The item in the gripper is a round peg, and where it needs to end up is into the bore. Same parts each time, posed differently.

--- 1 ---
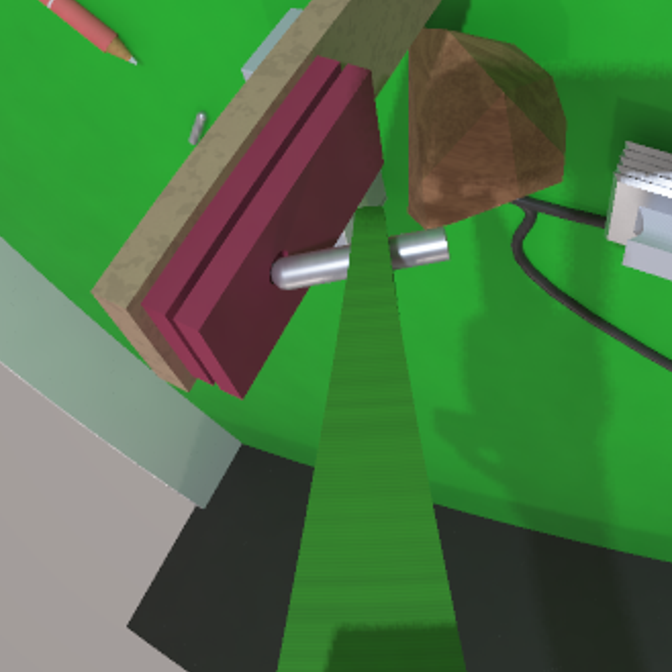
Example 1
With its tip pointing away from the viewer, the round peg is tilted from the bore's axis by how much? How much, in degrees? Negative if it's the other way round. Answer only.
-6
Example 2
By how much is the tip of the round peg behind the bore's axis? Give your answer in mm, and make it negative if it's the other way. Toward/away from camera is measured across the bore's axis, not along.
-2.7
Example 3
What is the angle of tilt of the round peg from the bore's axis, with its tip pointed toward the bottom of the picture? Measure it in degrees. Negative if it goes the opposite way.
31

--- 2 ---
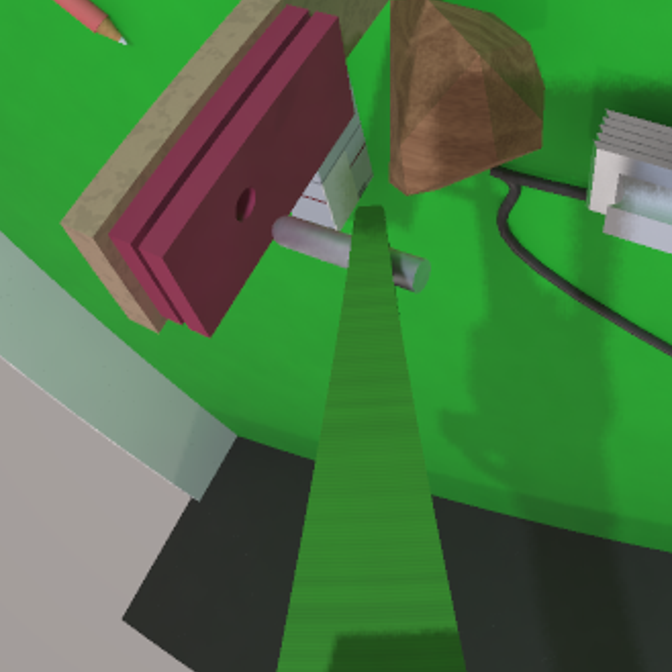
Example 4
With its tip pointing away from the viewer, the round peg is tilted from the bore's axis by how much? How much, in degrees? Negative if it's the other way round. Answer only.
10
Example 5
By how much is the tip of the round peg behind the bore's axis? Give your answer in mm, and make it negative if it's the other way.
4.1
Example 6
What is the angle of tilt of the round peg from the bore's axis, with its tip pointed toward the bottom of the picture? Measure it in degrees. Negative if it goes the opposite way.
1

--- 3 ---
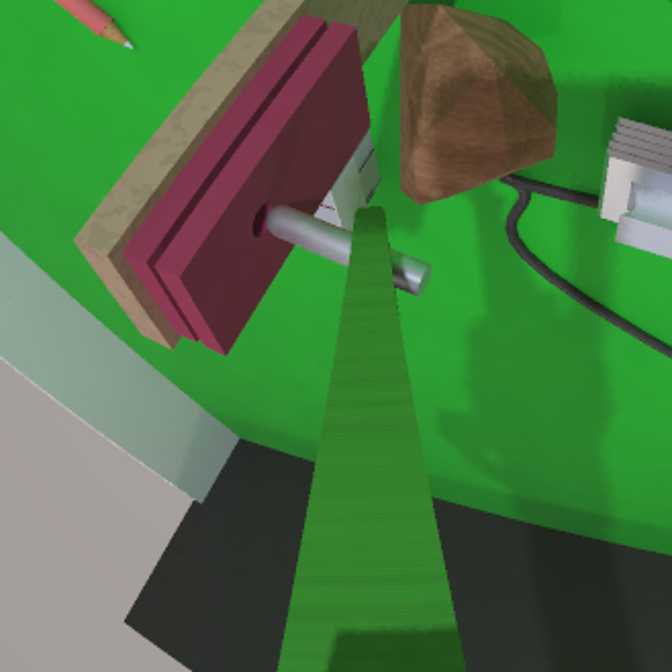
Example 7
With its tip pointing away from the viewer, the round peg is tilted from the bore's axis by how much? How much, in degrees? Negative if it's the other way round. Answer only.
-1
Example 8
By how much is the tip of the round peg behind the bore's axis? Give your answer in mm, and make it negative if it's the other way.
1.4
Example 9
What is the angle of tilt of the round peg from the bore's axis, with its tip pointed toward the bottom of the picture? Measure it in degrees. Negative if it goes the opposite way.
-2

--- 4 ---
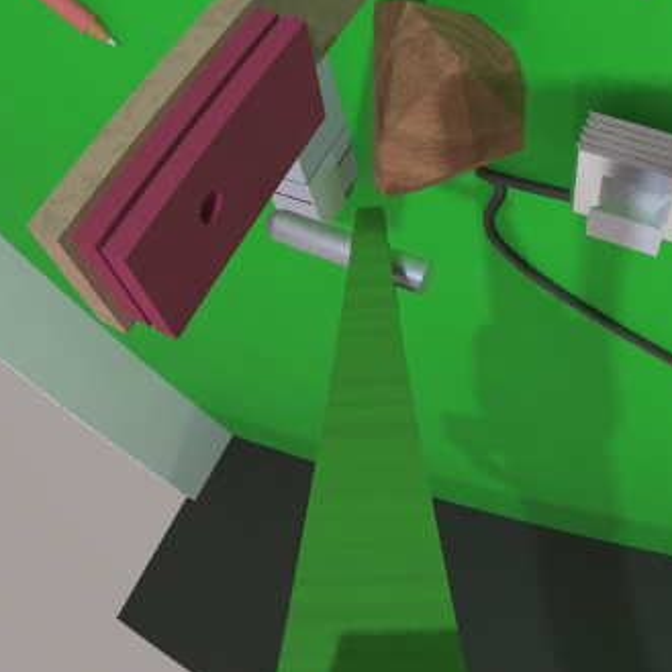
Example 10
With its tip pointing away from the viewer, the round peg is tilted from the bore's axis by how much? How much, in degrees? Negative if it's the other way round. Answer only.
0
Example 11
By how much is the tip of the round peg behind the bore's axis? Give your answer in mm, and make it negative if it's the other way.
2.1
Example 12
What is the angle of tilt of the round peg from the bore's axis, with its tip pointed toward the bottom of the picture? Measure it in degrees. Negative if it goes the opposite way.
0

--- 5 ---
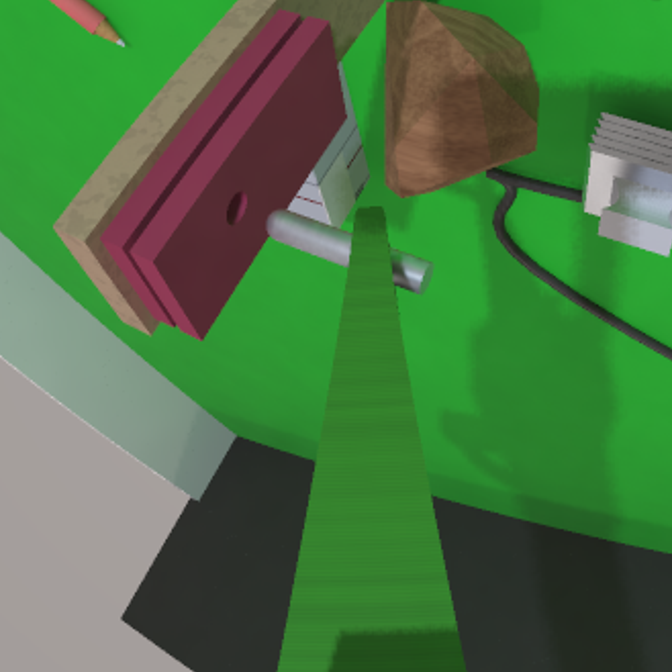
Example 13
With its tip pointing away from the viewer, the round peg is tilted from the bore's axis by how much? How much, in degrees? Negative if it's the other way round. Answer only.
0
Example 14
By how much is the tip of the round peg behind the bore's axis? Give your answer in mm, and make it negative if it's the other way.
0.0
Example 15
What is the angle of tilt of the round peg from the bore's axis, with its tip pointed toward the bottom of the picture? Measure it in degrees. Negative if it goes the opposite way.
0
